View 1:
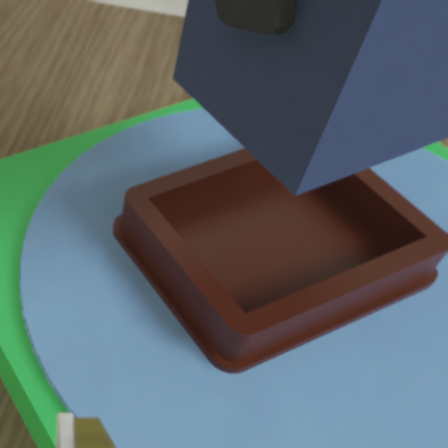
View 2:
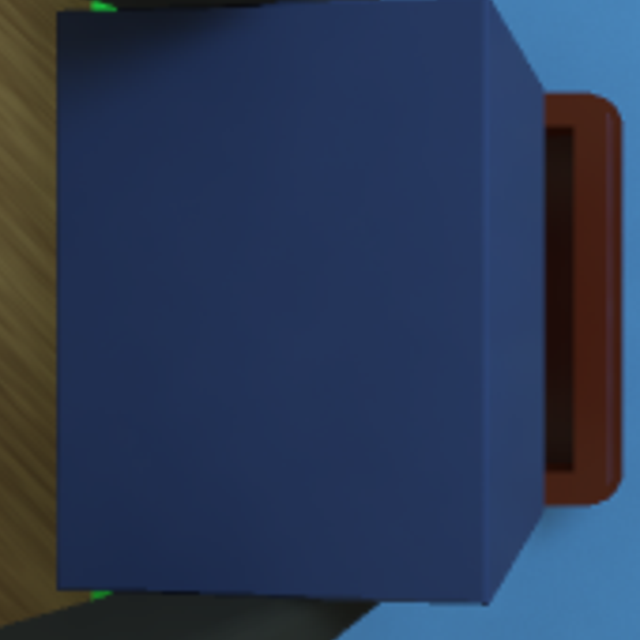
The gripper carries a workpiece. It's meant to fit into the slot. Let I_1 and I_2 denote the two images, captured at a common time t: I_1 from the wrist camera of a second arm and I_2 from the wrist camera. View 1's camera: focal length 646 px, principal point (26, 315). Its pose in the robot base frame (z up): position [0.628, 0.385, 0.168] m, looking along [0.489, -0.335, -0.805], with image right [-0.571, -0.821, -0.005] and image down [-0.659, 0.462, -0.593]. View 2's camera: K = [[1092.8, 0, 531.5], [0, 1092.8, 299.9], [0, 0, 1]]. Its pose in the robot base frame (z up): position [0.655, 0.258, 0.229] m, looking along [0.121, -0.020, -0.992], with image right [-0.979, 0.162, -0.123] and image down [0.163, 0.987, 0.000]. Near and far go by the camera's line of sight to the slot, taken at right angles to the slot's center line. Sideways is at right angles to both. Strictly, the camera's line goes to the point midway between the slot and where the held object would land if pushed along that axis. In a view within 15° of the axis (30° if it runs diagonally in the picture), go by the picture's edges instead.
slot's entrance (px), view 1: (283, 216)
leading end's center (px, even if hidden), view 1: (333, 98)
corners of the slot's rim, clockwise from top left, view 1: (147, 197), (314, 139), (427, 236), (245, 313)
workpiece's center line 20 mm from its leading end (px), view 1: (369, 16)
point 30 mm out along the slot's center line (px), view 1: (322, 129)
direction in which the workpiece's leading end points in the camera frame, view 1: [0.01, 0.59, 0.80]
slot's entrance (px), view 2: (445, 299)
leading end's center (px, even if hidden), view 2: (388, 300)
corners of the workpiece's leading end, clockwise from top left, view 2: (240, 99), (541, 92), (541, 508), (240, 501)
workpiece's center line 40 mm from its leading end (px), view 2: (293, 300)
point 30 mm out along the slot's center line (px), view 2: (405, 299)
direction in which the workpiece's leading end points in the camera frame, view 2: [0.13, 0.00, 0.99]
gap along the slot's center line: 38.4 mm
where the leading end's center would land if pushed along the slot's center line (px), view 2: (442, 300)
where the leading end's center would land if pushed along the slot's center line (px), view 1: (282, 215)
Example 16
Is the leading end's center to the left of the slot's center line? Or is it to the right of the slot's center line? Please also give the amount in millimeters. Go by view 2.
left, 0.5 mm
